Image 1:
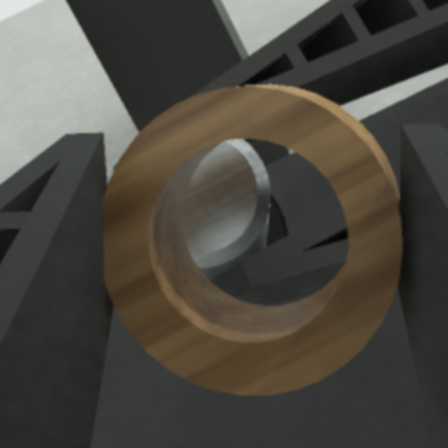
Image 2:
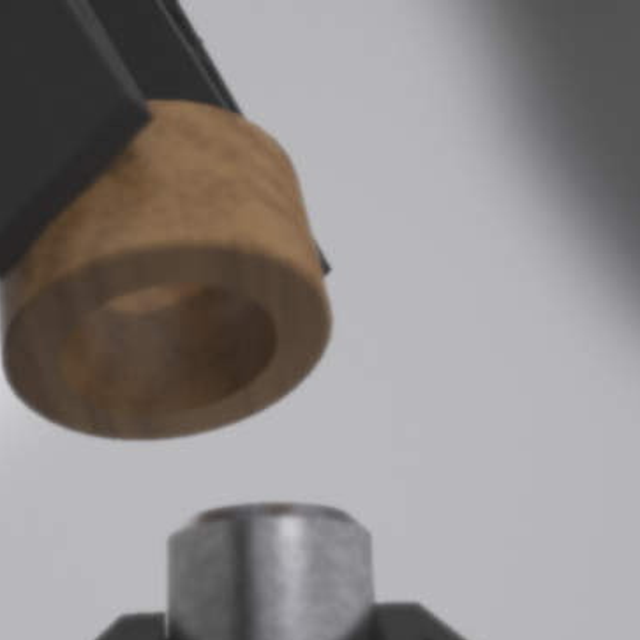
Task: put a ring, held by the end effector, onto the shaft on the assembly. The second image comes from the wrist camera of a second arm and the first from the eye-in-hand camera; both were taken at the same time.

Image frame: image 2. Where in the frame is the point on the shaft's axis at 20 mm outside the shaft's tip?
(259, 258)
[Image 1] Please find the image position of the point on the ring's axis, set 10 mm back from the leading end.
(251, 235)
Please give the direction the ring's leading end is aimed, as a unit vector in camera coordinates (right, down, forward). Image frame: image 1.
[0.15, 0.04, 0.99]
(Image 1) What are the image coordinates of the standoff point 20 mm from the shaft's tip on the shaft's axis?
(184, 159)
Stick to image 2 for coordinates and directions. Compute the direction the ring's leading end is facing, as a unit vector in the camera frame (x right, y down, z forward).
[0.16, 0.86, -0.49]
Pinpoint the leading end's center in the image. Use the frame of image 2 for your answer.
(170, 354)
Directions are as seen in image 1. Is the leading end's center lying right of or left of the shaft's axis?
right
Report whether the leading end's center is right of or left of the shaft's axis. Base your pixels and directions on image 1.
right
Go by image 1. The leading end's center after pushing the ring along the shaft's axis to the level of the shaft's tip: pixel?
(266, 230)
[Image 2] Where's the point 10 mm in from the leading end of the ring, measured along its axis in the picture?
(151, 243)
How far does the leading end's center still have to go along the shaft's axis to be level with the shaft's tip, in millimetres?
11 mm
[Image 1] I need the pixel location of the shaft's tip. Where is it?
(198, 193)
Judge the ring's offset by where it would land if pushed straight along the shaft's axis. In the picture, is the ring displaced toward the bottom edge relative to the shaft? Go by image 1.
Yes
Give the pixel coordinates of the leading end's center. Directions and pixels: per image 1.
(267, 217)
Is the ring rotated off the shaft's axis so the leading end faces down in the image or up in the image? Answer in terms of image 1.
up
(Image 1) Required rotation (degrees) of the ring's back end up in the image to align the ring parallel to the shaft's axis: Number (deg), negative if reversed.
14.1
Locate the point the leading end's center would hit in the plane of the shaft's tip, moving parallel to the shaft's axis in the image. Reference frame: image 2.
(171, 511)
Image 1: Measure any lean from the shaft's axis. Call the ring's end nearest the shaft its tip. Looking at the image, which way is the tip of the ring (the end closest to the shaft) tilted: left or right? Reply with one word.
right
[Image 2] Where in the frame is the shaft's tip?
(268, 522)
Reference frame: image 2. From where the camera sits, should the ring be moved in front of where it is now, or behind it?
behind
